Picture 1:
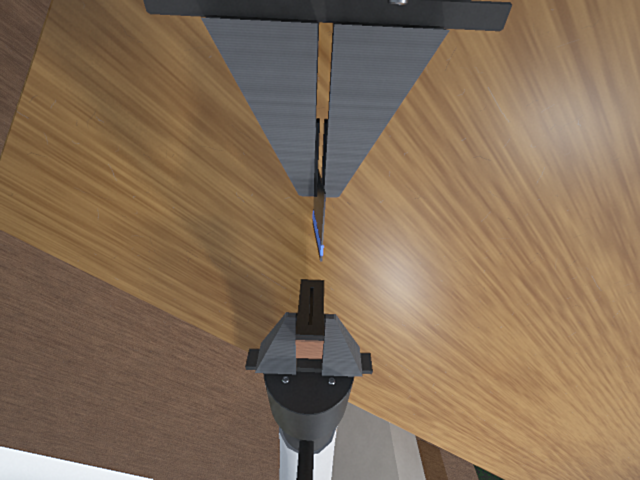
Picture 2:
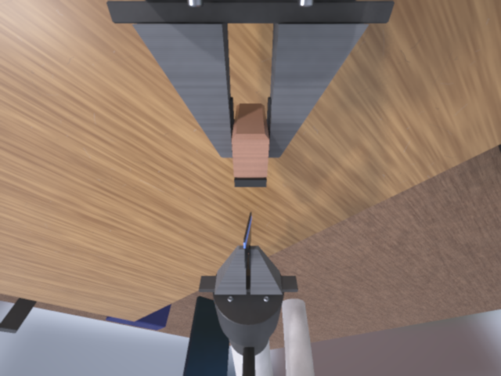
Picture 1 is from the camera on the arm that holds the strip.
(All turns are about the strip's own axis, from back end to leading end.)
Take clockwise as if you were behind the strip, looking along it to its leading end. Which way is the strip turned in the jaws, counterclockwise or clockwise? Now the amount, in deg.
10° counterclockwise
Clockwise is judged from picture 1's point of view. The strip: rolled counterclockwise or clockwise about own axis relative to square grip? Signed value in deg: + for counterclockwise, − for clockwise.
10
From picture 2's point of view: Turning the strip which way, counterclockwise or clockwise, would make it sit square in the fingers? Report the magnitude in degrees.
10° counterclockwise
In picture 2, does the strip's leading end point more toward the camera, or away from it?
Toward
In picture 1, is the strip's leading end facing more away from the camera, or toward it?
Away
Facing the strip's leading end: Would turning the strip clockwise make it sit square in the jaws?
No
